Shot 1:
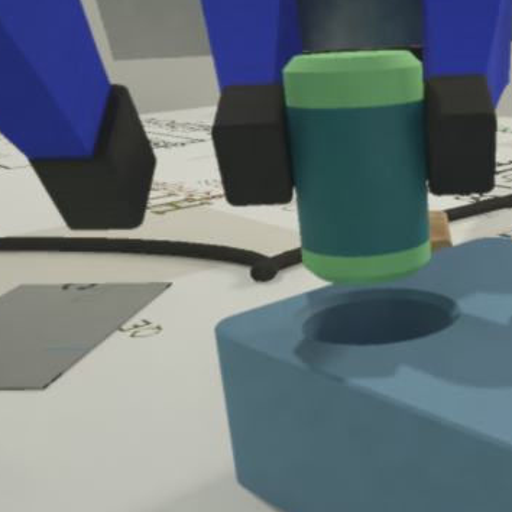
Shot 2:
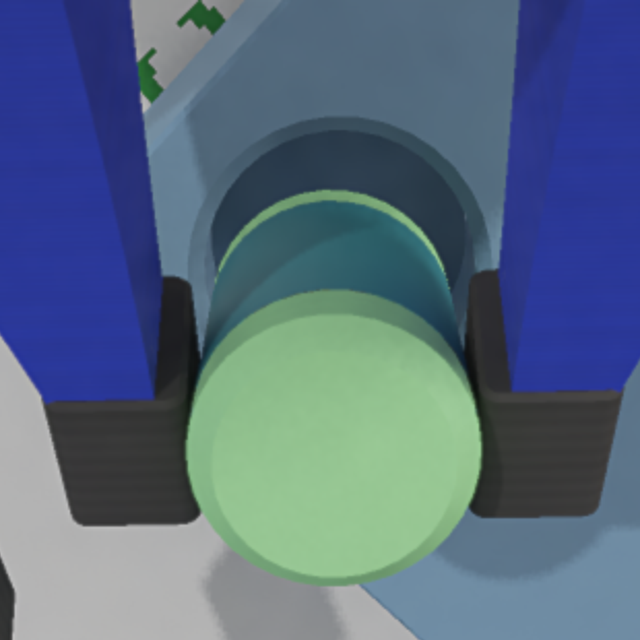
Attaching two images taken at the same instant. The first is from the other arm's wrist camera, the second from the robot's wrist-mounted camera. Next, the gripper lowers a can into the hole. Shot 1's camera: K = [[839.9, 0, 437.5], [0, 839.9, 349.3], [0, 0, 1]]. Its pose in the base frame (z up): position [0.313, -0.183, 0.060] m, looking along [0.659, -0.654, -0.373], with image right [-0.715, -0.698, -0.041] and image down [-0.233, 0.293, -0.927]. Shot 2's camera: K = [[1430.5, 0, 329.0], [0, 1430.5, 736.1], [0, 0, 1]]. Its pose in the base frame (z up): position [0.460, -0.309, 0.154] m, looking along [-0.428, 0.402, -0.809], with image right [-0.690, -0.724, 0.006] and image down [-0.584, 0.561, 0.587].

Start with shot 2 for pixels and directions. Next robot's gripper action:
It's lined up and straight, so slide it straight in.
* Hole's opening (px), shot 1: (376, 314)
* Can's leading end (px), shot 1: (367, 269)
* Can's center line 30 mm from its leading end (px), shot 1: (354, 94)
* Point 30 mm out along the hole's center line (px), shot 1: (364, 146)
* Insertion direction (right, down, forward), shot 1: [0.04, 0.93, 0.37]
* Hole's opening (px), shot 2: (339, 278)
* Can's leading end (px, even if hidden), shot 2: (331, 305)
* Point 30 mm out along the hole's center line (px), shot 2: (344, 394)
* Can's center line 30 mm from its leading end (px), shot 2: (333, 435)
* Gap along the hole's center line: 8.5 mm
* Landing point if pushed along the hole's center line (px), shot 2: (330, 276)
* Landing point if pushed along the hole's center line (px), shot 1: (371, 314)
